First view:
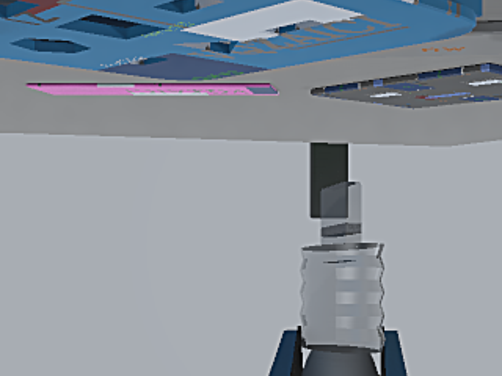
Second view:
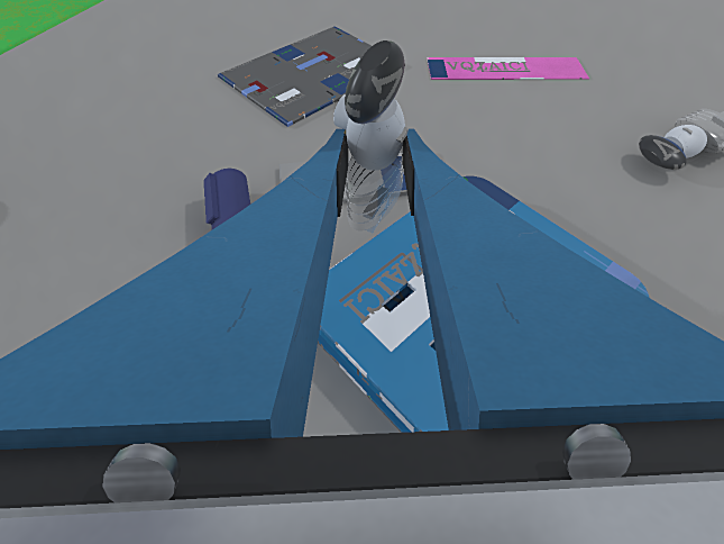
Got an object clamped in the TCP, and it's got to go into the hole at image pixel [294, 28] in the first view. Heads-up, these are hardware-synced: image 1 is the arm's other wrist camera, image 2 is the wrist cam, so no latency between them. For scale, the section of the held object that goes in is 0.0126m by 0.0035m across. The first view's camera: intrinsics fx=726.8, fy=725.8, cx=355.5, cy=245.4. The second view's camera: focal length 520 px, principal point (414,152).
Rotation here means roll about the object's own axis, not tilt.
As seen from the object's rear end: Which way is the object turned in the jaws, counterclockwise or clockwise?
clockwise
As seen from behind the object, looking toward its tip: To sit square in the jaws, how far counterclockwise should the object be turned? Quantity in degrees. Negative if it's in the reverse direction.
+27
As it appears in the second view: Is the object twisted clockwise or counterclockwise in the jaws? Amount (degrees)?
clockwise, 27°
